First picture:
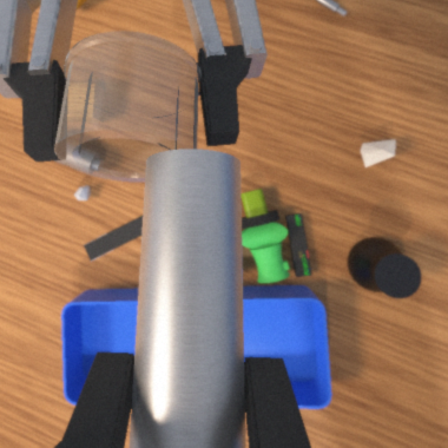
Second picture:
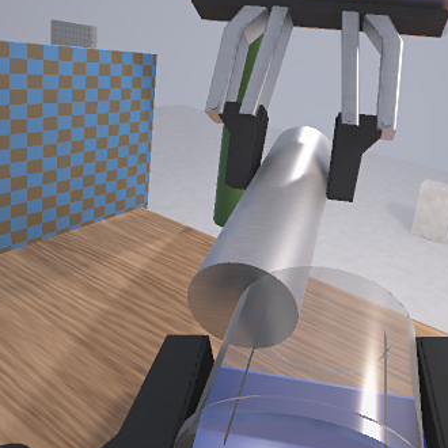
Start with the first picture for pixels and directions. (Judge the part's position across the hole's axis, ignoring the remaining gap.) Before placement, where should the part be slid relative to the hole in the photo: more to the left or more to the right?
It should be slid more to the left.
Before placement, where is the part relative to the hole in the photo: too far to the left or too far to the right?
It's too far to the right.
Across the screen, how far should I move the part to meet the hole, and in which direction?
21.5 mm to the left
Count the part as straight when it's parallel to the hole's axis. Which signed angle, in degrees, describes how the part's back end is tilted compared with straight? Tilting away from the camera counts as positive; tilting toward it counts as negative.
+5°
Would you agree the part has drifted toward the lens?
Yes
